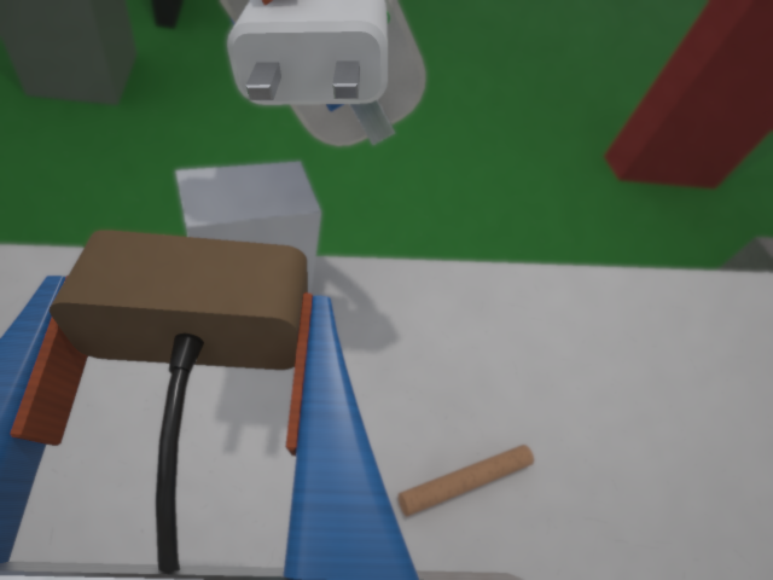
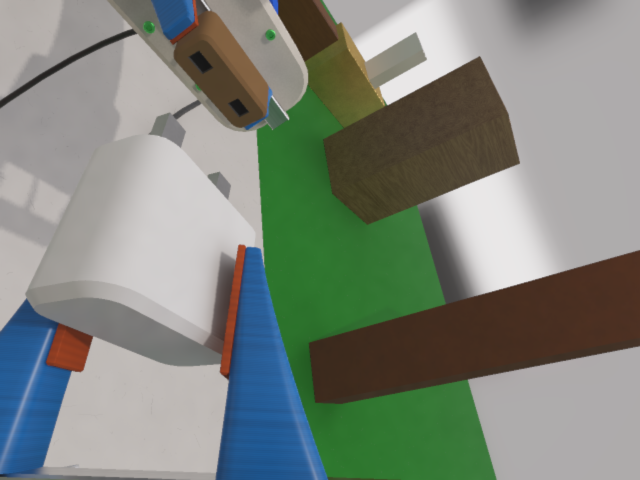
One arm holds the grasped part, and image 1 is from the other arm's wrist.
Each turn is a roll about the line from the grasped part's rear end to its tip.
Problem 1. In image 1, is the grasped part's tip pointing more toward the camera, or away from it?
toward
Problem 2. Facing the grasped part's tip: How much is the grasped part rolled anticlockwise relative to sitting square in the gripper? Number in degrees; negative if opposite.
-26
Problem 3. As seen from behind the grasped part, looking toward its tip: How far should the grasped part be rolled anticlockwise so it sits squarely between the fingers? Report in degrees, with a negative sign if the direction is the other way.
-26
